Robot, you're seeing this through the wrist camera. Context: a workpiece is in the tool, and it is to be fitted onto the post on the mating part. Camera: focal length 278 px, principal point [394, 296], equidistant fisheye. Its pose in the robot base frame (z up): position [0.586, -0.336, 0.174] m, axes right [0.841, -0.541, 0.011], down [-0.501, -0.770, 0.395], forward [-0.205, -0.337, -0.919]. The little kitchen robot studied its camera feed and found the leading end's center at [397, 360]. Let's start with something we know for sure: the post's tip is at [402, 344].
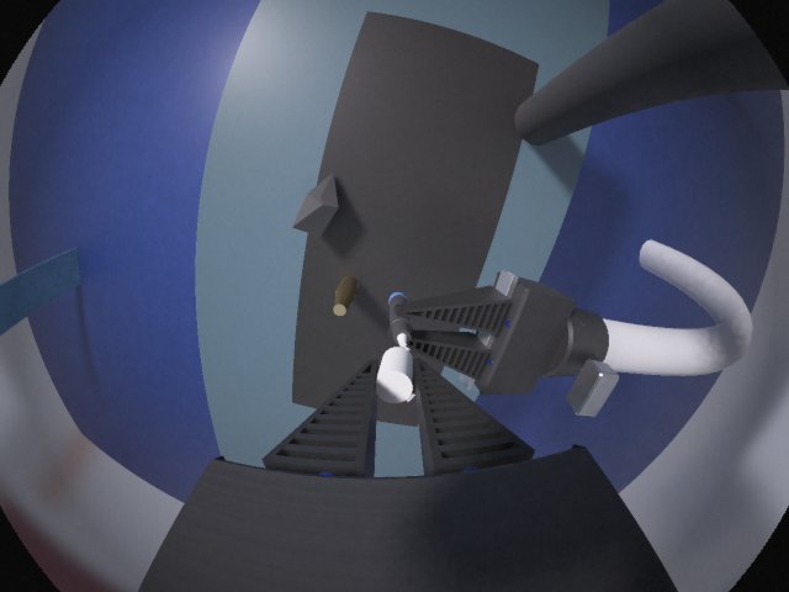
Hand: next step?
Swing the workpiece's back end 5° right and 10° to the far side, pivoting on its leading end. Move the workpiece 4 mm right. Then slide it straight on.

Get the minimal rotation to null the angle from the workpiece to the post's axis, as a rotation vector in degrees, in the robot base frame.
[11, 0, -1]

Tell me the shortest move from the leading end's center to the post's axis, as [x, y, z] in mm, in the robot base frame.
[3.4, -1.4, -0.1]

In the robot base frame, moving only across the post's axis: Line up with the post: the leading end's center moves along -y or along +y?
-y

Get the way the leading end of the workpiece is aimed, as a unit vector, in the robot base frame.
[-0.05, -0.24, -0.97]

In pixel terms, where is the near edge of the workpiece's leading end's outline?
[396, 346]

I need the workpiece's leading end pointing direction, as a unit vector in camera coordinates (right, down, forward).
[0.07, -0.17, 0.98]

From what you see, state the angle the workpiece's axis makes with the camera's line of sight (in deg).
23°

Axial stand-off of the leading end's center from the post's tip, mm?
17 mm

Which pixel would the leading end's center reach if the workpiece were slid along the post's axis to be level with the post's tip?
[396, 345]

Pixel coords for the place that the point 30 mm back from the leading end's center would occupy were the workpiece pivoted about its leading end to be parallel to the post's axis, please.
[400, 396]
